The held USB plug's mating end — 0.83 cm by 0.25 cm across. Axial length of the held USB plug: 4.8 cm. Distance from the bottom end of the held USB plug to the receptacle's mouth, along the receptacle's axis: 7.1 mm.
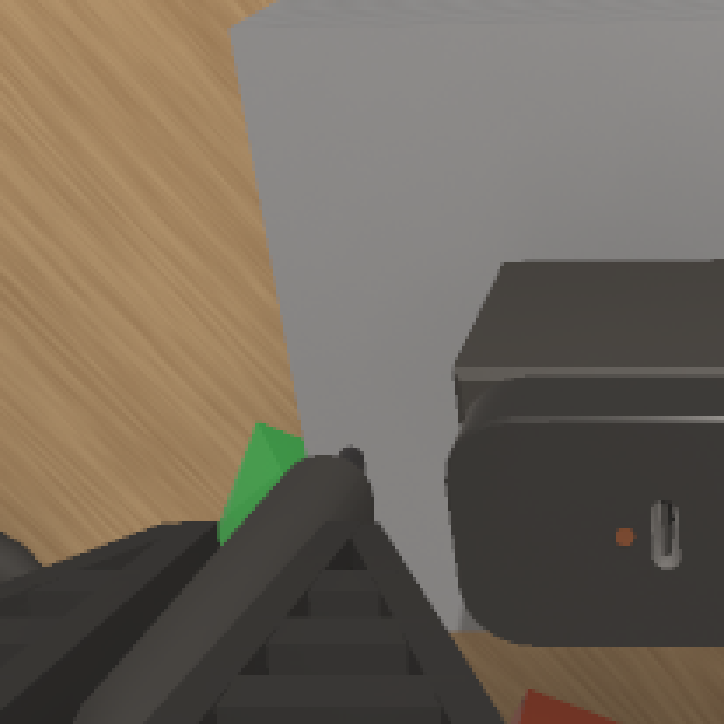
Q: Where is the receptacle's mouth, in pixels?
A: (665, 535)
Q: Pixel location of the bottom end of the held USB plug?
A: (353, 485)
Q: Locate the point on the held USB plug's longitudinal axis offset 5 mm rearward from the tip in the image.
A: (337, 508)
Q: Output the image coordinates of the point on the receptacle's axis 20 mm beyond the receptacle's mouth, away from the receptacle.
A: (648, 678)
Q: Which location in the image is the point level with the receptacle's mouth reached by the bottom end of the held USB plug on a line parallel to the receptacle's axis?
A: (376, 444)
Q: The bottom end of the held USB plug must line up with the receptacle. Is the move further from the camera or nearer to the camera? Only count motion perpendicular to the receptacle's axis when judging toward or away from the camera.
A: further
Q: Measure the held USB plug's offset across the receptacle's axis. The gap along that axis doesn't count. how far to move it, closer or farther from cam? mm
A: farther, 1.1 mm
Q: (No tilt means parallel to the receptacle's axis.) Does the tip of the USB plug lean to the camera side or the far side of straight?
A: It leans to the far side, by 11°.
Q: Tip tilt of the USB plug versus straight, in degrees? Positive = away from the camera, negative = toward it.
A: +11°
